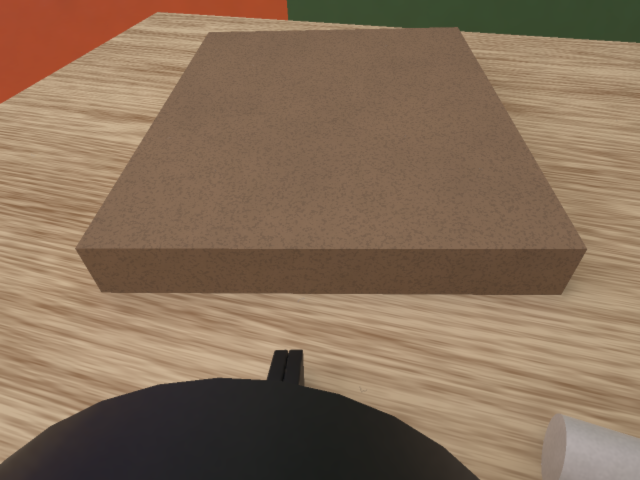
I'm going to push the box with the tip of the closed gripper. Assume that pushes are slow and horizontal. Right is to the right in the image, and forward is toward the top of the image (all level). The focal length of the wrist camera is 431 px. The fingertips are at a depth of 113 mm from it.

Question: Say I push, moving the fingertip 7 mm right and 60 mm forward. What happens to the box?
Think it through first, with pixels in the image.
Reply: The push goes from (289, 372) to (317, 219).
In the image, it goes mostly up.
The center of mass is at (329, 122). Projected to the push's height, it's at (329, 129).
The push's line passes through the center of mass.
Pushing up, through the center of mass, slides it with almost no turn.
Answer: It slides along with almost no turn.

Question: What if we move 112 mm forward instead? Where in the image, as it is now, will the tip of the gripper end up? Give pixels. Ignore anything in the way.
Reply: (302, 143)
